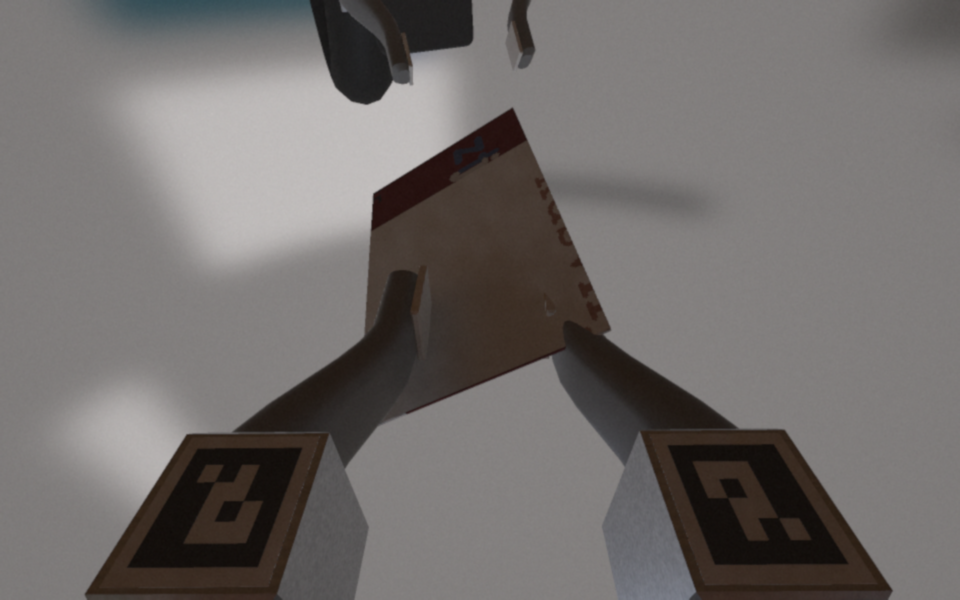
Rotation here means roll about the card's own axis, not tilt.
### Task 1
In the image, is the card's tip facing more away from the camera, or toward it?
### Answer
away

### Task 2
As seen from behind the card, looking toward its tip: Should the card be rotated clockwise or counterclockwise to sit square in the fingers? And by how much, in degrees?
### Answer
28° clockwise

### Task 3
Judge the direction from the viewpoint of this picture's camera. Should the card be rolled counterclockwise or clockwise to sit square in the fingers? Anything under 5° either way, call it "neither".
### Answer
clockwise

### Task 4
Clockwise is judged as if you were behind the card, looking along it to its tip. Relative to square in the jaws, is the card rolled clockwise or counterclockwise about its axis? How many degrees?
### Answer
28° counterclockwise

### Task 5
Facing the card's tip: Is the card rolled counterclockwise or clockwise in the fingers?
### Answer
clockwise
